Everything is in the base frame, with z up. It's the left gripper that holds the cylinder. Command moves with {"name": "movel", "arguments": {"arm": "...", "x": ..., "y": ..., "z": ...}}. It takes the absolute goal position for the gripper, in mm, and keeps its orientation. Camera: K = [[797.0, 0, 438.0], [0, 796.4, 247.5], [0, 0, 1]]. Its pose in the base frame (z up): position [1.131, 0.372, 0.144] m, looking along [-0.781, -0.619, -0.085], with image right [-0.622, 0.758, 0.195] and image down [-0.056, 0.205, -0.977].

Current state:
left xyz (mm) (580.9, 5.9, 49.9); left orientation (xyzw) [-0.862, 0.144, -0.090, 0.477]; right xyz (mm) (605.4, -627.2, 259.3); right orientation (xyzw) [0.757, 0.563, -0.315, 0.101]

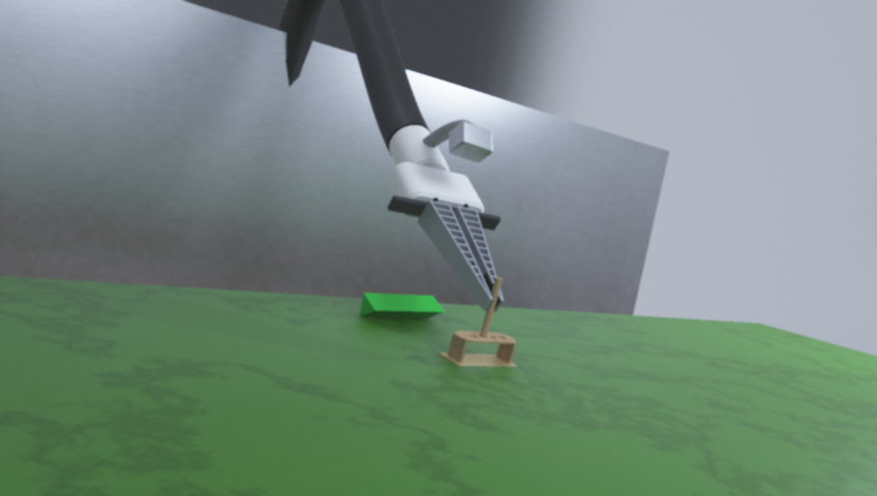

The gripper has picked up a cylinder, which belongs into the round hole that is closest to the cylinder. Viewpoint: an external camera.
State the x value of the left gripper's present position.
580.9
